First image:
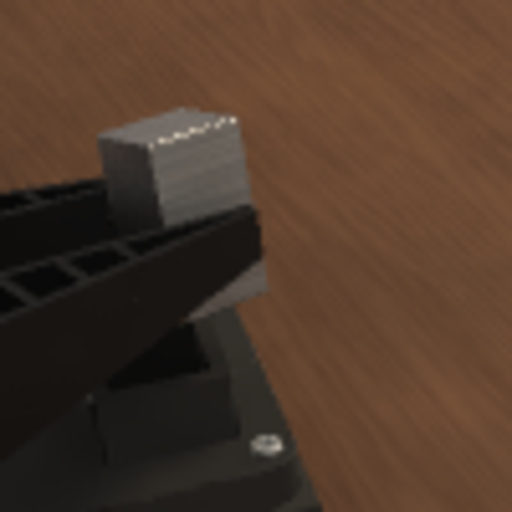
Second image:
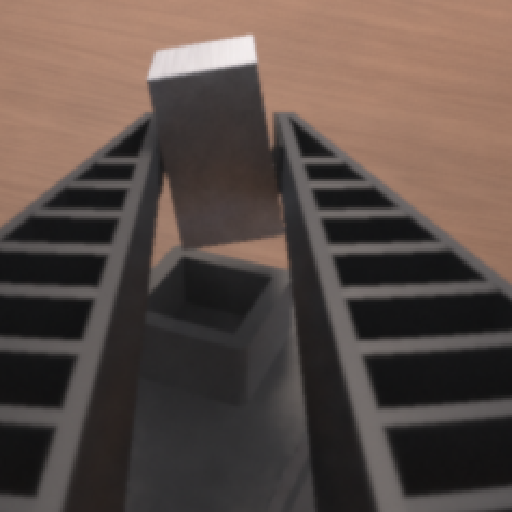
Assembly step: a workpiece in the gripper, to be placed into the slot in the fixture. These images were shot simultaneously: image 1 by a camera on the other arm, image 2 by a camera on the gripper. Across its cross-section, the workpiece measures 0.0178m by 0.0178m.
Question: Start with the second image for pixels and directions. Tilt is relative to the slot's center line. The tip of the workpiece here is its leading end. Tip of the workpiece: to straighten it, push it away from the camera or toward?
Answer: Away
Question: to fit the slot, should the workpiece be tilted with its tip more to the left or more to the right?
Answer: left
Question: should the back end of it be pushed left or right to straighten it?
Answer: right
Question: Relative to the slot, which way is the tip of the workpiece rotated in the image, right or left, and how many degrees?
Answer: Right, 9 degrees
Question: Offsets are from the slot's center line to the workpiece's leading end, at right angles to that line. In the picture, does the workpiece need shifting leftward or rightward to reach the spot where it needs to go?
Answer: It needs shifting leftward.
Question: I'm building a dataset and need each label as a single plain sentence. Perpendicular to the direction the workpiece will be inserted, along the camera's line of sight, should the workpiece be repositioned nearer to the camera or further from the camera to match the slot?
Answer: It should be repositioned nearer to the camera.
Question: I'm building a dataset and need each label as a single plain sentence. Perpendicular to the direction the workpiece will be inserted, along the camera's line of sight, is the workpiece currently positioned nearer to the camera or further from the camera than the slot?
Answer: It is positioned further from the camera.
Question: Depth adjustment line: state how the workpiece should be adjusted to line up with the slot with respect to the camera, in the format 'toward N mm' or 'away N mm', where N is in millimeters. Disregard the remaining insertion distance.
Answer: toward 9 mm
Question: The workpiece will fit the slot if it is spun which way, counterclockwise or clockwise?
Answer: clockwise
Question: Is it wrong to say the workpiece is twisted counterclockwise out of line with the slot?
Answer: No
